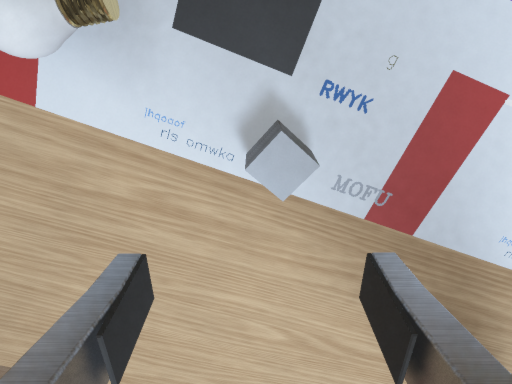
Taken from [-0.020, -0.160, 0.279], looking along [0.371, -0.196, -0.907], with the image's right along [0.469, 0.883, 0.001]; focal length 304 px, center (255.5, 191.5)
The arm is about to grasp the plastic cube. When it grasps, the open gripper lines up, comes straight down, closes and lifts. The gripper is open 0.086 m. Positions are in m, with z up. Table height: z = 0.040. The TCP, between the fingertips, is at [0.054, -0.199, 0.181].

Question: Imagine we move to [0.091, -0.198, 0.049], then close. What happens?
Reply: The fingers miss it, and close on air.
